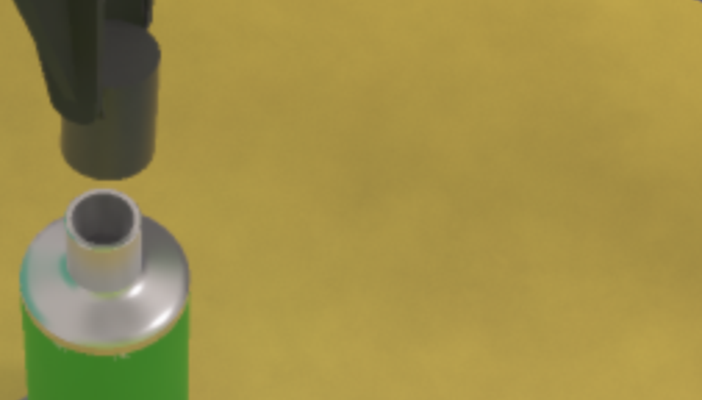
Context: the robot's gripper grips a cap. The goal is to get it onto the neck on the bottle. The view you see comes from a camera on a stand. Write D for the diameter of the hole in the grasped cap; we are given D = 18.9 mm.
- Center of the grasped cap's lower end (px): (107, 146)
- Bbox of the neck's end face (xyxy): [64, 187, 141, 250]
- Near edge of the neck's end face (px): (103, 250)
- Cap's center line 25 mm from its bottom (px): (110, 67)
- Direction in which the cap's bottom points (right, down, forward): [0.01, 0.75, 0.66]
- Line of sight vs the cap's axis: 43°
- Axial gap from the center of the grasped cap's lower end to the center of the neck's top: 25.2 mm
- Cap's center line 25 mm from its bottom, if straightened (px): (105, 75)
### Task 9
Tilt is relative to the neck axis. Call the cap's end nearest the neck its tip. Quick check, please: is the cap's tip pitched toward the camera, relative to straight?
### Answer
Yes
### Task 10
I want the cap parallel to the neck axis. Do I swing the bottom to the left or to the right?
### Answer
Right
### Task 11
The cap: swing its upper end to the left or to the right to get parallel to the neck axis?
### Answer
Left
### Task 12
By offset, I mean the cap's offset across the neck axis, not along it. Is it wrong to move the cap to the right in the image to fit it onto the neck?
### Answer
Yes
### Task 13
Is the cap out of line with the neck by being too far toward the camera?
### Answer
No
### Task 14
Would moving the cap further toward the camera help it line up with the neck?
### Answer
Yes
